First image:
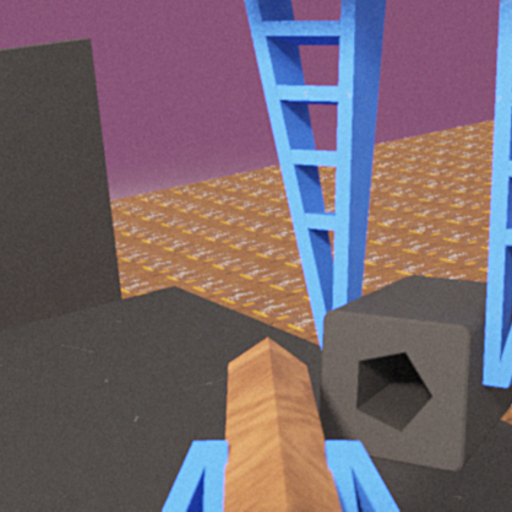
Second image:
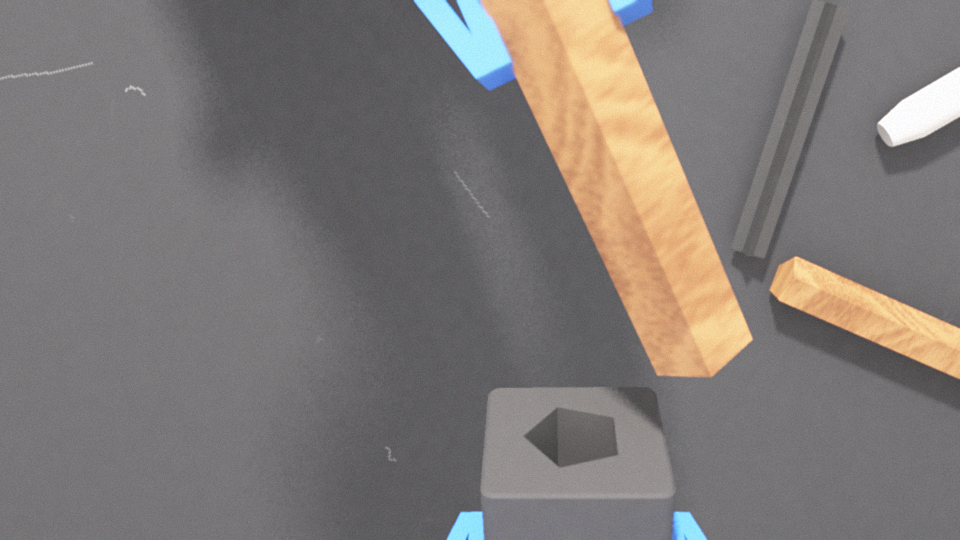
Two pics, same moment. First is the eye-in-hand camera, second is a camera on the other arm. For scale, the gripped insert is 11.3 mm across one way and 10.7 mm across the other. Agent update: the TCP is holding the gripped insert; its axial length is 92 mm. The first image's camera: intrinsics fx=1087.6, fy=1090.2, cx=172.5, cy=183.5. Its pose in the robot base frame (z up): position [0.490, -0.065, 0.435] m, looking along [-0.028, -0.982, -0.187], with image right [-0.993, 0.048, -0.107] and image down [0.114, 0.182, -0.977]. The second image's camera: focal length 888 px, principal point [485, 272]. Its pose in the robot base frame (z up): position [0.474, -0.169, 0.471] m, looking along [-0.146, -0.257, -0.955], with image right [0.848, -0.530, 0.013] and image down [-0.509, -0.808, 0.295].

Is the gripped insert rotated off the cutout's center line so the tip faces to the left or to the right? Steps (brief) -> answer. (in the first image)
Tip at [267, 376]
30 mm back along its center line: [273, 442]
If it were straight, that would be at [174, 425]
The difference has a component of 91.7 px to the right
At about 7.67 px/mm, that's 91.7 / 7.67 = 12.0 mm
Its rear end leans asin(12.0 / 30) = 24° that way, so its tip points to the left
So: Left

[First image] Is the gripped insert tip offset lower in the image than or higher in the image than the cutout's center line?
Higher

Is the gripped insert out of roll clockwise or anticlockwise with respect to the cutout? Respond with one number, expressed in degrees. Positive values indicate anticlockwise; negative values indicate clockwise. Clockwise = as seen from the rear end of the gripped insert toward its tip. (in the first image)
+19

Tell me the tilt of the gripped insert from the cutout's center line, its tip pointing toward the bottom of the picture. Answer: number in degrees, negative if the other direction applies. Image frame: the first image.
-2
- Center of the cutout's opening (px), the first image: [390, 389]
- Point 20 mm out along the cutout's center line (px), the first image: [349, 420]
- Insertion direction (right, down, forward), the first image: [0.45, -0.04, 0.89]
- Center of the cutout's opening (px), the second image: [574, 435]
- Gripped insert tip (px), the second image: [702, 351]
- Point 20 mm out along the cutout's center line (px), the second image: [574, 296]
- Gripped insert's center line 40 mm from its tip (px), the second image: [560, 30]
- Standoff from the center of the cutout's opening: 14.2 mm
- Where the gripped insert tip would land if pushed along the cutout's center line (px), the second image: [694, 449]
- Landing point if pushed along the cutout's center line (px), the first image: [301, 358]

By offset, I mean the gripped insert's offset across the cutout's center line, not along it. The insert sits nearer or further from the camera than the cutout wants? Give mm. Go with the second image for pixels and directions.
Nearer, 1.1 mm.

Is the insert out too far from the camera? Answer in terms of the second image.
No
